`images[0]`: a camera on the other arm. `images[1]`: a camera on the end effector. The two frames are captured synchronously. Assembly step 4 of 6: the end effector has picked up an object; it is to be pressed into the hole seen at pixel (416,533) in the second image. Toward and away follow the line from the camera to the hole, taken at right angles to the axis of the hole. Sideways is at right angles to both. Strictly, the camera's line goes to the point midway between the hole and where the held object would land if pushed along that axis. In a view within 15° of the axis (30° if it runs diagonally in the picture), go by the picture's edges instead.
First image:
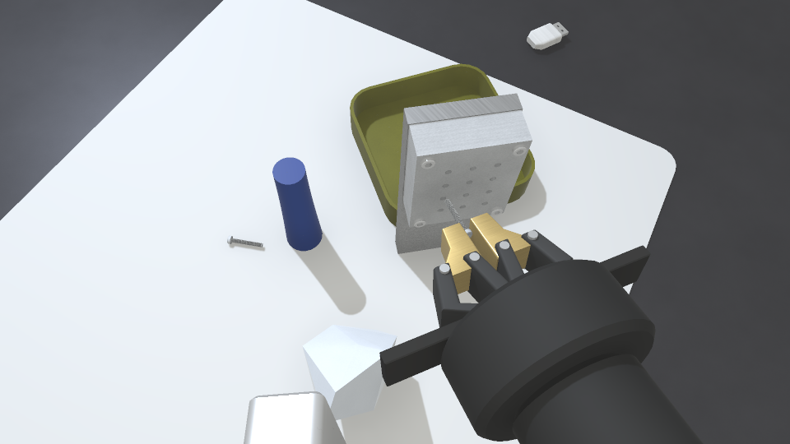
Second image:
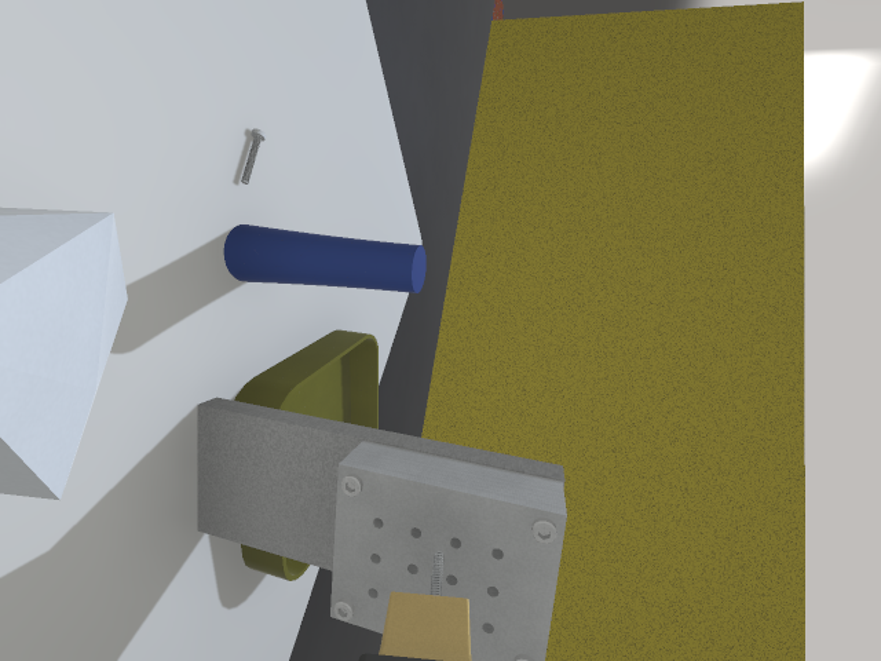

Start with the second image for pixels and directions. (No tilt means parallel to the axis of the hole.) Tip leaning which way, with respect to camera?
Toward the camera.

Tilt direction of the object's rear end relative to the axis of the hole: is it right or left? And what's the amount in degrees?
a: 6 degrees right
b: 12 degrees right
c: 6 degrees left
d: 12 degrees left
b

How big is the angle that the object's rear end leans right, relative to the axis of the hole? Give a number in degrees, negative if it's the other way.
12

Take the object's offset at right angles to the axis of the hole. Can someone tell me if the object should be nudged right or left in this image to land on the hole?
It should be nudged left.
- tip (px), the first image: (447, 200)
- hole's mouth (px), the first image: (443, 198)
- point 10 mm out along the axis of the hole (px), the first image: (447, 214)
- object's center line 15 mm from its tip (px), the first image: (459, 221)
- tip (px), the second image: (439, 554)
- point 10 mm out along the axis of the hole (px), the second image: (405, 555)
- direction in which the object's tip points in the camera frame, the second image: [0.09, -0.31, 0.95]
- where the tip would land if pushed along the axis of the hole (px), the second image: (444, 539)
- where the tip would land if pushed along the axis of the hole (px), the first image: (444, 189)

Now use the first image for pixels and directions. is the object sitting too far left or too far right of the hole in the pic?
too far right

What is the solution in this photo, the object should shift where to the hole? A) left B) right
A
